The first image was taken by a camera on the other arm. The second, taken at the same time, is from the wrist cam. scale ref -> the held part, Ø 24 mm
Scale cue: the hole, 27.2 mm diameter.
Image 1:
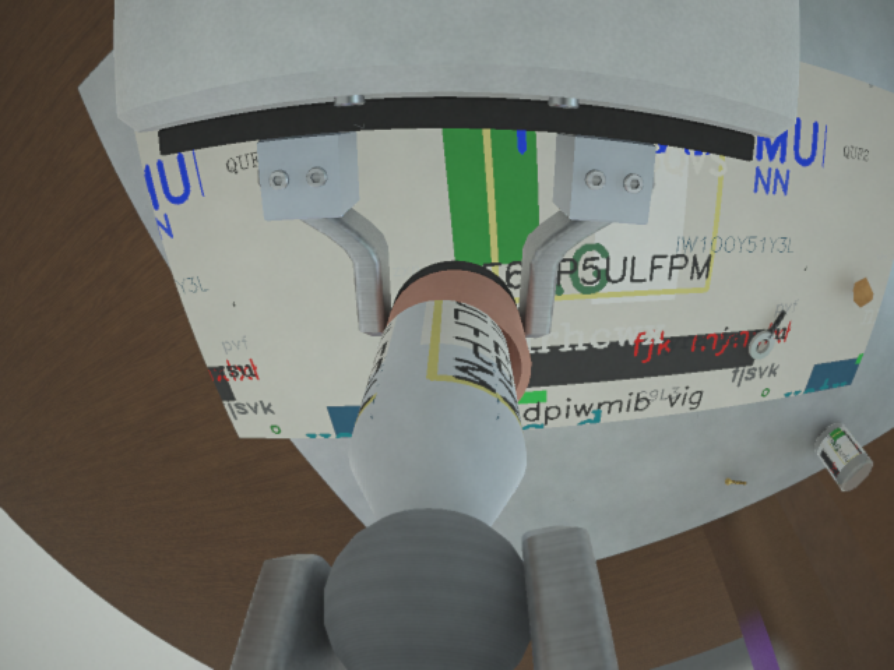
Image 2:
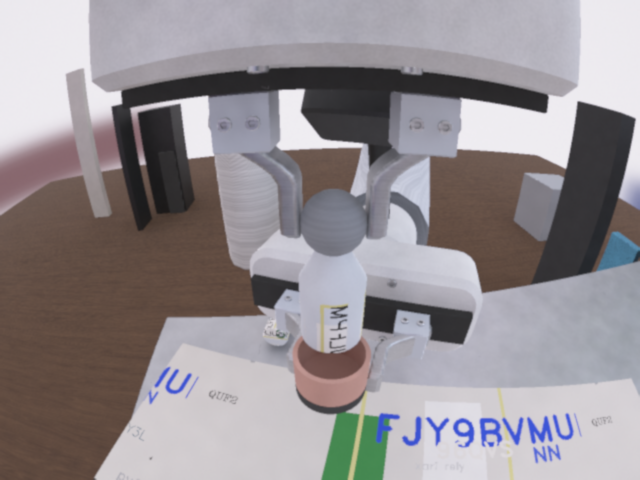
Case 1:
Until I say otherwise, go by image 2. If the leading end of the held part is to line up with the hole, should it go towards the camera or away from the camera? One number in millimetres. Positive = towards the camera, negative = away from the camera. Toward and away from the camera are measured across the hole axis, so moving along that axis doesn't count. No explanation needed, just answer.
6.8
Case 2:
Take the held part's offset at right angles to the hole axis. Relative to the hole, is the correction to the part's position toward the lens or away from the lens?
Toward the lens
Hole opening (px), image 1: (454, 372)
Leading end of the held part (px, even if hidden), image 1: (443, 358)
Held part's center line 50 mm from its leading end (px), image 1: (428, 624)
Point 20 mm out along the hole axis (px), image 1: (453, 440)
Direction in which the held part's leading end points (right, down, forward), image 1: [0.02, -0.49, 0.87]
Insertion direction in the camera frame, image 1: [0.02, -0.49, 0.87]
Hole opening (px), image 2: (331, 352)
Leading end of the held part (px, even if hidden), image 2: (331, 331)
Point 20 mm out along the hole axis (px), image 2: (332, 315)
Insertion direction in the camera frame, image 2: [0.01, 0.88, 0.47]
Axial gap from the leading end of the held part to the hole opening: 4.9 mm
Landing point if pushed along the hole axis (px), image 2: (331, 340)
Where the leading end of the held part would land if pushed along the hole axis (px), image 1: (443, 344)
